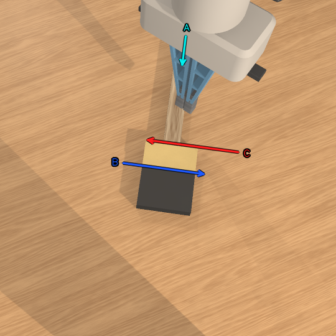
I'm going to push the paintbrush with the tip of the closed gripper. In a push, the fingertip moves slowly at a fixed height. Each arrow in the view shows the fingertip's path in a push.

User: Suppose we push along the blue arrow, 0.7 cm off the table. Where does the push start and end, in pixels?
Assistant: From (123, 163) to (203, 174)

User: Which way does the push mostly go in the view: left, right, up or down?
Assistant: right

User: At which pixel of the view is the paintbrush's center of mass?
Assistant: (171, 145)

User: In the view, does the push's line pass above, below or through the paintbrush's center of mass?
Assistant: Below it

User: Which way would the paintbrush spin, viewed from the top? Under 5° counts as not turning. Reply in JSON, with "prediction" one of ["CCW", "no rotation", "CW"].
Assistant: {"prediction": "CCW"}
